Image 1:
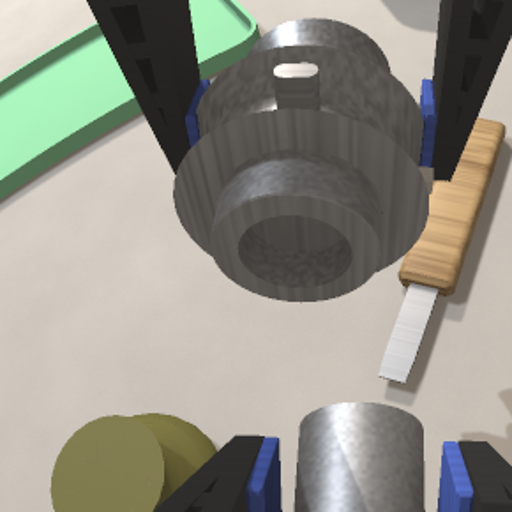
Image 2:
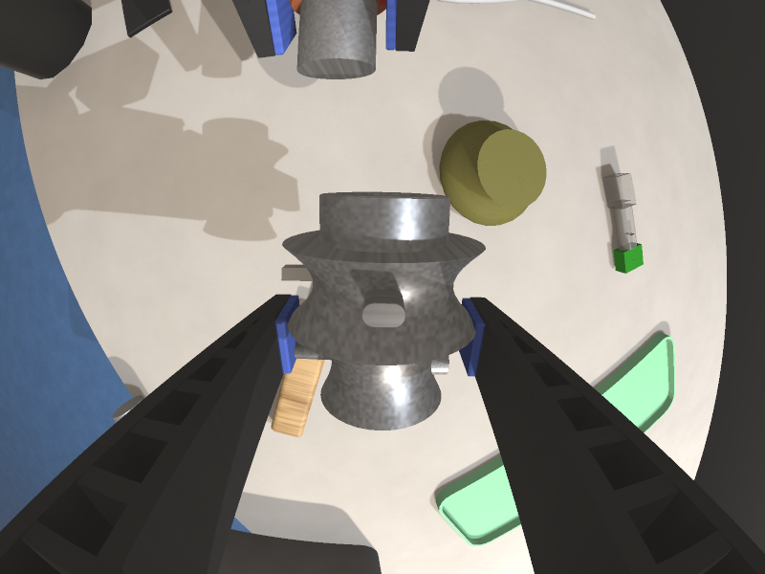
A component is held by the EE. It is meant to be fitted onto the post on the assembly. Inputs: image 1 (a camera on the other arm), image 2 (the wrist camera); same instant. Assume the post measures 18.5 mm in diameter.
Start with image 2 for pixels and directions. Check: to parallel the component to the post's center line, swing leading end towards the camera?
Yes
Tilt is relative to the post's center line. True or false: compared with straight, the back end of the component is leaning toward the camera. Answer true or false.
true
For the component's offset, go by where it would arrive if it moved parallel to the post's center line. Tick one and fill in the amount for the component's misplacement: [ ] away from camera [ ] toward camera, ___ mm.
Toward camera, 6 mm
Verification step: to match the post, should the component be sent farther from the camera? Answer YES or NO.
YES
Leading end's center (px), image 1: (294, 254)
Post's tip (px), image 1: (361, 431)
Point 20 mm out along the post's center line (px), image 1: (364, 322)
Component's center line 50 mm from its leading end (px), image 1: (316, 82)
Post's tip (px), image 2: (336, 70)
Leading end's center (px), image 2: (385, 193)
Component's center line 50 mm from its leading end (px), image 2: (381, 388)
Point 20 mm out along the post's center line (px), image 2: (334, 150)
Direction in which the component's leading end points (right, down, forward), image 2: [0.02, -0.95, -0.30]
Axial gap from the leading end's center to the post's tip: 30 mm
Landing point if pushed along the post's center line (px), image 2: (387, 63)
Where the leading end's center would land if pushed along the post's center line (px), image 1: (278, 413)
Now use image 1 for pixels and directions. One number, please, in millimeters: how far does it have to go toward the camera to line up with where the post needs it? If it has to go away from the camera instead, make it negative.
-4 mm
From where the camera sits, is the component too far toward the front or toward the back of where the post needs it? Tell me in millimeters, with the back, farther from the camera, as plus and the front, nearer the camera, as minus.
-4 mm
